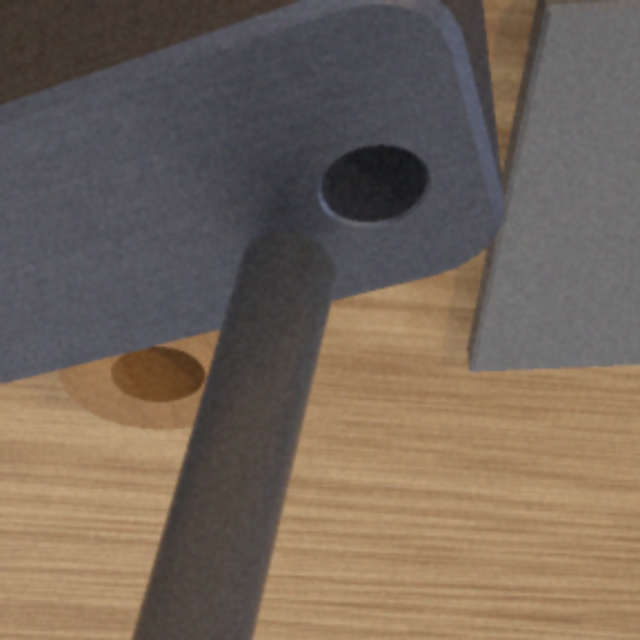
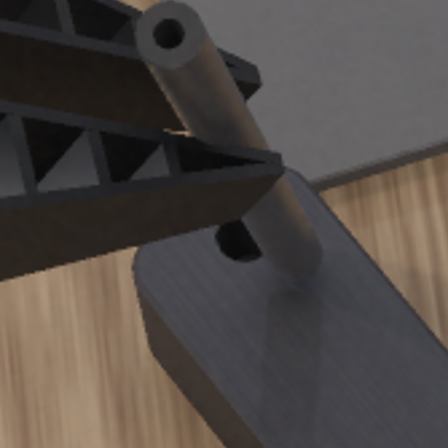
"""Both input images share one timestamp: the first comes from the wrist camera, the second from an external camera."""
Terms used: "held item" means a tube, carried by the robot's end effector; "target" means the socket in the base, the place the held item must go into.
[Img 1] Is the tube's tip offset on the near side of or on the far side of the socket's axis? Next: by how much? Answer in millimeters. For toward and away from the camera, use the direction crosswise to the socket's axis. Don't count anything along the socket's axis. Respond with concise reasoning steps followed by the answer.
Img 1: tip at [288, 272], socket at [374, 187]
Img 2: tip at [295, 254], socket at [245, 235]
Let g be the gap along the axis, d the offset away from img 1's camera, and s the offset to the right in img 1
s ≈ -8.8 mm
In img 1 it looks 7.0 mm out along the axis: 0.74 g + 0.67 d + 0.03 s = 7.0
In img 2 it looks 8.5 mm across the axis (right is positive): 0.98 d - 0.22 s = 8.5
Solving: g = 3.8 mm, d = 6.7 mm
Answer: 6.7 mm to the far side

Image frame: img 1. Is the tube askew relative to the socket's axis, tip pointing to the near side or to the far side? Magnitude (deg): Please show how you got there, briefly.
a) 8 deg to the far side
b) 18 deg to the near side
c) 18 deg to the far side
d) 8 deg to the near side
If it were straight, the tube would be seen about 51° from end-on
It's seen about 43° from end-on
Its rear end leans 51 - 43 = 8° to the near side, so its tip points to the far side
Answer: a
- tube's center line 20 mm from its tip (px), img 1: [249, 420]
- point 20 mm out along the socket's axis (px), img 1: [383, 360]
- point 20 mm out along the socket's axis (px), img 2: [237, 184]
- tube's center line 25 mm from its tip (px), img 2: [276, 221]
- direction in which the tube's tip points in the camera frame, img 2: [0.08, 0.14, 0.99]
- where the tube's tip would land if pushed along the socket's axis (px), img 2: [296, 263]
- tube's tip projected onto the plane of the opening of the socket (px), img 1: [287, 243]

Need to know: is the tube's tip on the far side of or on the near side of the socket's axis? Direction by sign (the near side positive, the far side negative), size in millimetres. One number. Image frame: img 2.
7.0
